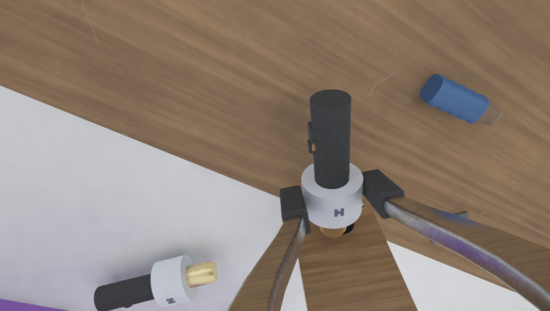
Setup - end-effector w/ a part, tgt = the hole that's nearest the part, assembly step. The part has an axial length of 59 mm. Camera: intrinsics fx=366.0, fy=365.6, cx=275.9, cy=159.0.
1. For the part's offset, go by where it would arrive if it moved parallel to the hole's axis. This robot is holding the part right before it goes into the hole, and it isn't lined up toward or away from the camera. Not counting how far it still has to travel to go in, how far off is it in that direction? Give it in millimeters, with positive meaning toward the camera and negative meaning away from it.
+5 mm
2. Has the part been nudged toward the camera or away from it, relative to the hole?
Toward it
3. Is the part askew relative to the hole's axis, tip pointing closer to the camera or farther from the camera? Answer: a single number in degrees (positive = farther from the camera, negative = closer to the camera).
1
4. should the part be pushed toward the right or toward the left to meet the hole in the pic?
toward the right
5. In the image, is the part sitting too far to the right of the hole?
No
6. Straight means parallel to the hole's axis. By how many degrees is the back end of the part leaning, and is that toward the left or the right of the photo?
2°, toward the right.
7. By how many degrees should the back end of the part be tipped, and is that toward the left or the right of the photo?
2°, toward the left.
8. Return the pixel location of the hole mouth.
(340, 224)
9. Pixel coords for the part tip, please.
(332, 230)
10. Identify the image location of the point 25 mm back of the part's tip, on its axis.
(331, 183)
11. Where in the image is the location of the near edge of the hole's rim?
(341, 234)
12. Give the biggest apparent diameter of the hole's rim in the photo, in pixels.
27
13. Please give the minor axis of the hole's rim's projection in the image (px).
19
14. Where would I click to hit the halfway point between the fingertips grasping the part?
(330, 189)
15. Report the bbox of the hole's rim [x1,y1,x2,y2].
[327, 215, 354, 234]
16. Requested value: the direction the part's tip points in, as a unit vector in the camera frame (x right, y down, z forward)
[0.11, 0.79, 0.60]
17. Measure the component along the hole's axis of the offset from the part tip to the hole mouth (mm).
3
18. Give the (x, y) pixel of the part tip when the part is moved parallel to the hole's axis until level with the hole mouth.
(333, 234)
